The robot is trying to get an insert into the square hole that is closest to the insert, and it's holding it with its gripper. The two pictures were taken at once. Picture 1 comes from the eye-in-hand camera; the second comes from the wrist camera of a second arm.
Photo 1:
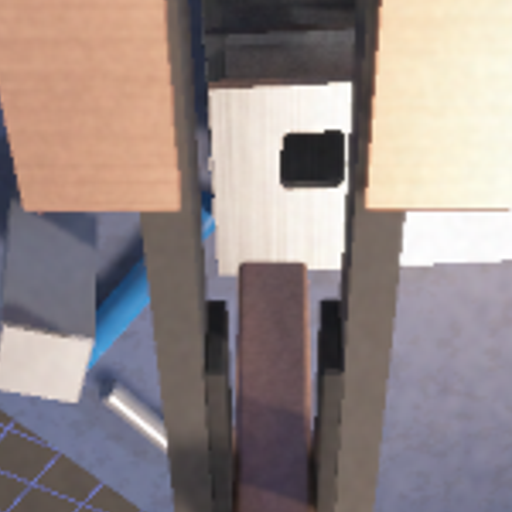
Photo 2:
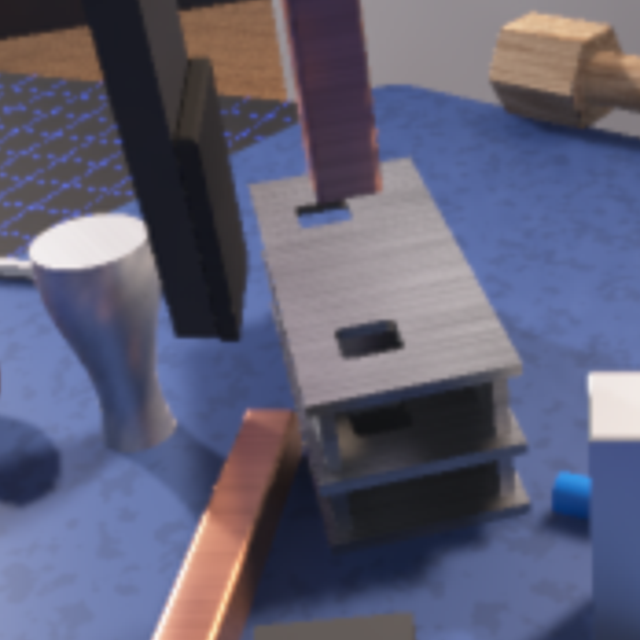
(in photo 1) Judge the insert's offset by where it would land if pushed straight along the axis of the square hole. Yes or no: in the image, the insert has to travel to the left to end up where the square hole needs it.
No
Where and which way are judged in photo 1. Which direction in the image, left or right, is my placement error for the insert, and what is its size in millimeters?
Left, 10 mm
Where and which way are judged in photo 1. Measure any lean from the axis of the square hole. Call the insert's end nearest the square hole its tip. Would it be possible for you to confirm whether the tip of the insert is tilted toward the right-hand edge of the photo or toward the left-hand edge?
It is tilted toward the right-hand edge.
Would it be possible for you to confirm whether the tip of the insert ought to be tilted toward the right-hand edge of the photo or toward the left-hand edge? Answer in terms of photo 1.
It ought to be tilted toward the left-hand edge.
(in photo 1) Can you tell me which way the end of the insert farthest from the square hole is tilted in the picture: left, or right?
Left
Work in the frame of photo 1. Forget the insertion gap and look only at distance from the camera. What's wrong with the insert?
Too close to the camera.
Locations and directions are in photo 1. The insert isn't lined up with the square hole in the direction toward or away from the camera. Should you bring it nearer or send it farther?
Farther
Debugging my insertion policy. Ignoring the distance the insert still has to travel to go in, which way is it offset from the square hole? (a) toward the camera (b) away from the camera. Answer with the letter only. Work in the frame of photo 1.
a
